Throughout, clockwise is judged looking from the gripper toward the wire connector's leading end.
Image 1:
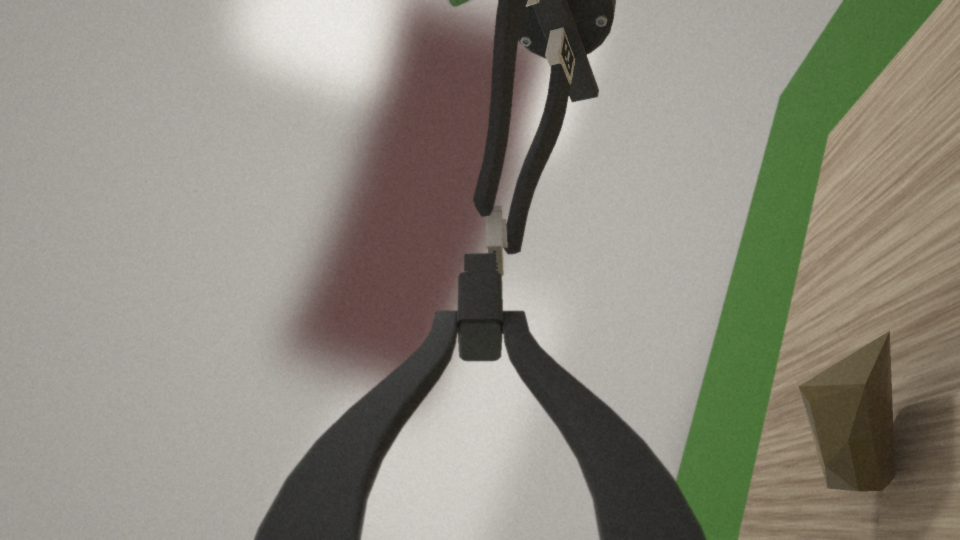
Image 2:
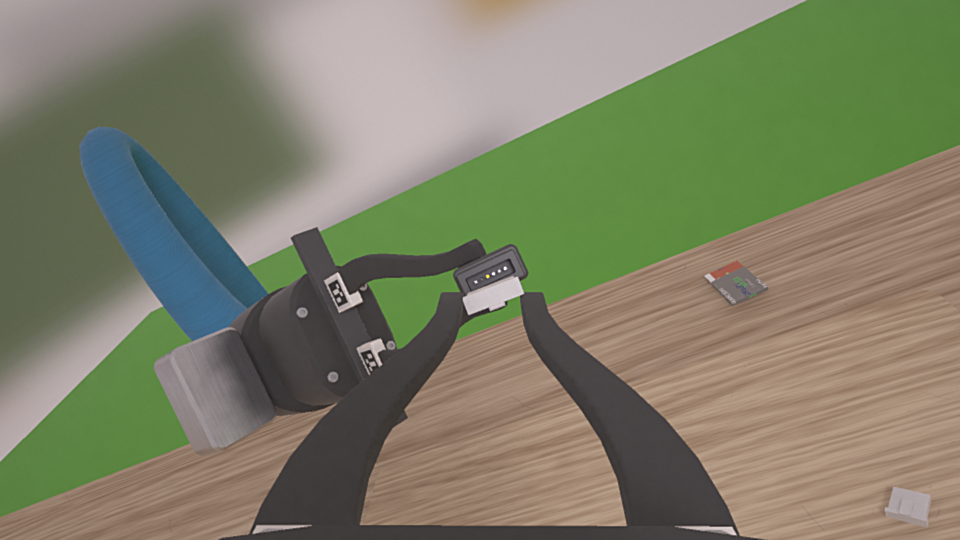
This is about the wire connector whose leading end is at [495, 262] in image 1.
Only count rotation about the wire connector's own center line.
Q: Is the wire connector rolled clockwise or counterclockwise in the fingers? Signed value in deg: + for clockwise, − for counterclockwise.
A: -21
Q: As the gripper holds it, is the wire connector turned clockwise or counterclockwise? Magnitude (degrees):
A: counterclockwise, 21°
